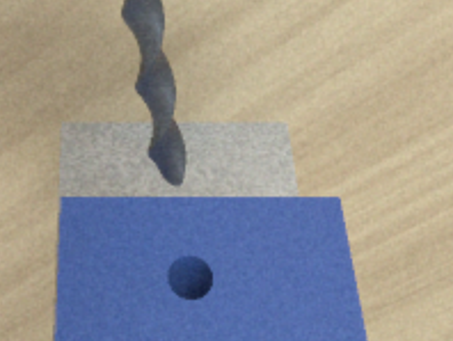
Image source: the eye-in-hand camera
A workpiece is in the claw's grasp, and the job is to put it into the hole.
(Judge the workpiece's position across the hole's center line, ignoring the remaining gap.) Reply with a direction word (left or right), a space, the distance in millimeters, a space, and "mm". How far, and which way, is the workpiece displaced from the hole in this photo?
left 4 mm
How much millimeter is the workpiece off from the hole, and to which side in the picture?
4 mm to the left
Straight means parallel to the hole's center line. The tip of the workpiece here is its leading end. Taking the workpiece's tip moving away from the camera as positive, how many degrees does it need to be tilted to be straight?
3°
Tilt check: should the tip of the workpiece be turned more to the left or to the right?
left
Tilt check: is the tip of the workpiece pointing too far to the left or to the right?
right
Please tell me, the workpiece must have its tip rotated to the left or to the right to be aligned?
To the left.
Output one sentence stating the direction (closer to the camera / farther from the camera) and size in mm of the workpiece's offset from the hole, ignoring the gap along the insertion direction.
The workpiece is 10 mm farther from the camera.
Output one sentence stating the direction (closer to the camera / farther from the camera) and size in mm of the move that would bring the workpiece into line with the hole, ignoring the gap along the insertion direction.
Move it 10 mm closer to the camera.
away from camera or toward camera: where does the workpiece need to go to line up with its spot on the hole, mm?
toward camera, 10 mm
